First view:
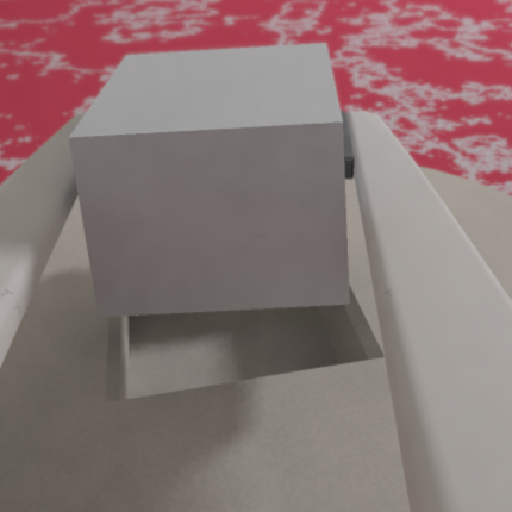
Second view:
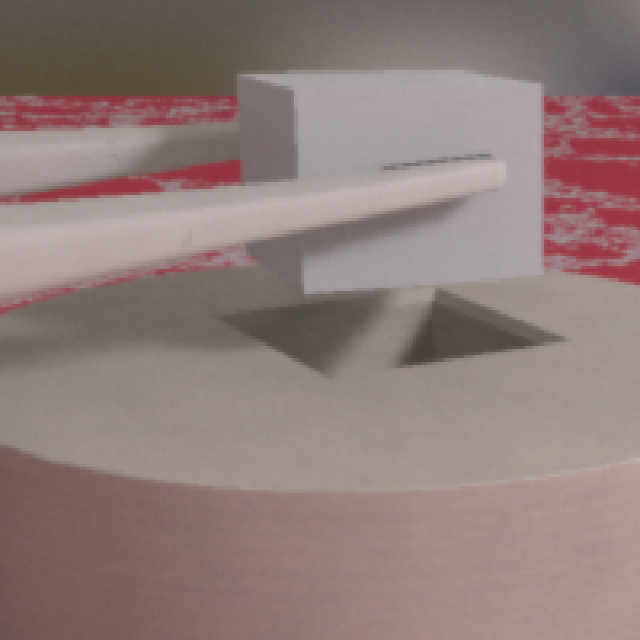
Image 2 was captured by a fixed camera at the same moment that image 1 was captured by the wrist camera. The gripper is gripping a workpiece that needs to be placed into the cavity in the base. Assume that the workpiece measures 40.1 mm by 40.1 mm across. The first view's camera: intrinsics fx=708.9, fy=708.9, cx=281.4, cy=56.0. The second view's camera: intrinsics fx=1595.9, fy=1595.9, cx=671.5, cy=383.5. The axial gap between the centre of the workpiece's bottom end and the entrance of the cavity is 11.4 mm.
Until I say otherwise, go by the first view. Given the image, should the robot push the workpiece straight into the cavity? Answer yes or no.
No. Swing the workpiece's back end 3° right, pivoting on its bottom. Turn it 12° counterclockwise, as seen from its back end. Shift the workpiece 1 mm left. Then guide it straight in.
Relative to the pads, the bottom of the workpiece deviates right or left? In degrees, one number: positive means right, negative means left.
4
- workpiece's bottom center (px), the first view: (232, 241)
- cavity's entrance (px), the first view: (231, 293)
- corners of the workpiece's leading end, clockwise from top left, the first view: (145, 194), (332, 183), (349, 304), (98, 317)
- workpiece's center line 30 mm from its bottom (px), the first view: (217, 90)
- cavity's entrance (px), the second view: (389, 328)
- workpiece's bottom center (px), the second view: (390, 264)
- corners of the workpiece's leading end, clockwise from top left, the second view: (245, 253), (461, 239), (543, 275), (303, 294)
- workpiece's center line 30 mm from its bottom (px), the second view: (384, 86)
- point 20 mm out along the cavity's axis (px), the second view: (387, 214)
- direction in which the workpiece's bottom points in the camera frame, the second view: [-0.01, 0.97, 0.25]
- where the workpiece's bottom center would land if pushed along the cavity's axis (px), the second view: (390, 328)
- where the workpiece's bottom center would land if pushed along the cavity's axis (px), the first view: (234, 293)
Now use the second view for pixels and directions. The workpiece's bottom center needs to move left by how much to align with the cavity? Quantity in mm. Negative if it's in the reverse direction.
0
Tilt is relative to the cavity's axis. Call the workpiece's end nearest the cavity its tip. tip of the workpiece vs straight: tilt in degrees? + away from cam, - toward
-2°
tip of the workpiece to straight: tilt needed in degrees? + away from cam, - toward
+2°
